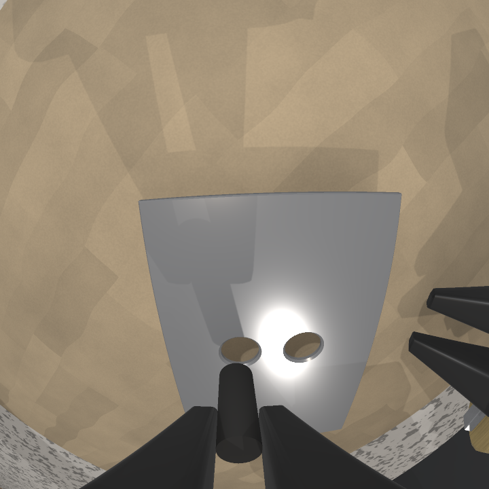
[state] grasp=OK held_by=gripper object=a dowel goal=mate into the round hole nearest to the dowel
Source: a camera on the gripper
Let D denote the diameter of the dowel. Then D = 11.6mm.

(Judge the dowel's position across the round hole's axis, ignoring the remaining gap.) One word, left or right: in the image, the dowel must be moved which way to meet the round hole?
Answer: right
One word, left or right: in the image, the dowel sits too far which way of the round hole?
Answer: left
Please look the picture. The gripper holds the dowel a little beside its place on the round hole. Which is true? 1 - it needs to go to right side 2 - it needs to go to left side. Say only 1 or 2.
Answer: 1
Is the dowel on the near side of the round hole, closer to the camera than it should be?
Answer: No
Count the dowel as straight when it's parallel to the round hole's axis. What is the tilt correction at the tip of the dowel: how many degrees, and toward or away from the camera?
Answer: 13° toward the camera
